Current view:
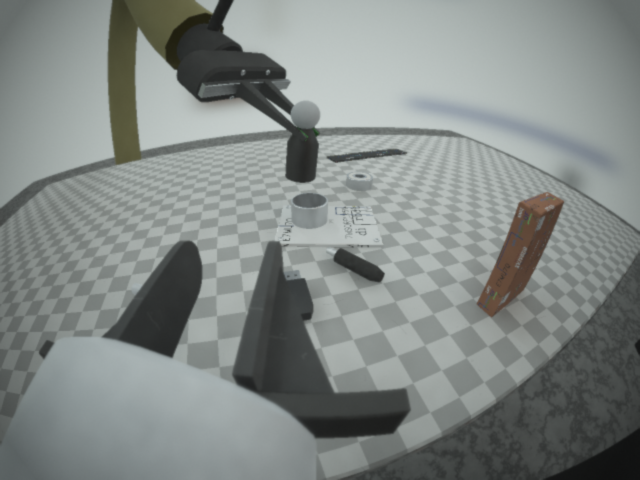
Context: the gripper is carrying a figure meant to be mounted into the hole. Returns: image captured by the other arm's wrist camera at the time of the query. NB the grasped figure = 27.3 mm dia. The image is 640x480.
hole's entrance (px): (309, 200)
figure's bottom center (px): (300, 177)
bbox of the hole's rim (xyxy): [292, 193, 326, 207]
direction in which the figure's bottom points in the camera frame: [-0.10, 0.83, 0.55]
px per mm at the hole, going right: 1.1
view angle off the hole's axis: 65°
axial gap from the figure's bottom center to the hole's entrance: 21 mm
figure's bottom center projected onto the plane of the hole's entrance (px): (300, 198)
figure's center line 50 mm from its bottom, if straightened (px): (299, 121)
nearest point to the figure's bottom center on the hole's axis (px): (309, 178)
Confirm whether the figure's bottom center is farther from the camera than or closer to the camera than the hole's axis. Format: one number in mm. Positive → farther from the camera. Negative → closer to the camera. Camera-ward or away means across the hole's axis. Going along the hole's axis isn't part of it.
3
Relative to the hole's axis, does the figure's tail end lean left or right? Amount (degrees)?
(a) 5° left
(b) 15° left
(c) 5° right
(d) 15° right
c
